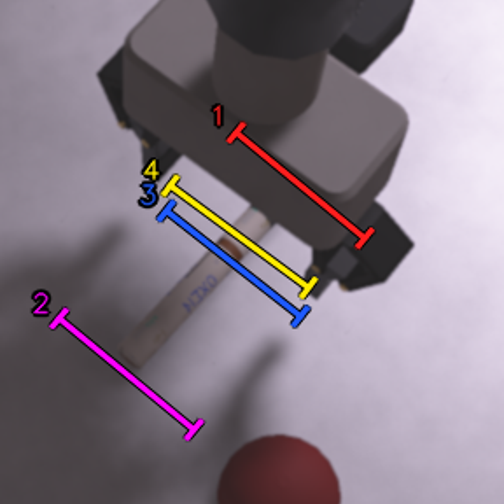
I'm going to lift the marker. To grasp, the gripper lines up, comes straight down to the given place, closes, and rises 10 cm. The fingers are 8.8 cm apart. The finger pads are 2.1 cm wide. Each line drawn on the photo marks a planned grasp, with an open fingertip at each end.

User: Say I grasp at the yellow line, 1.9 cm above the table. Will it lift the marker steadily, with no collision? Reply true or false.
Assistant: false
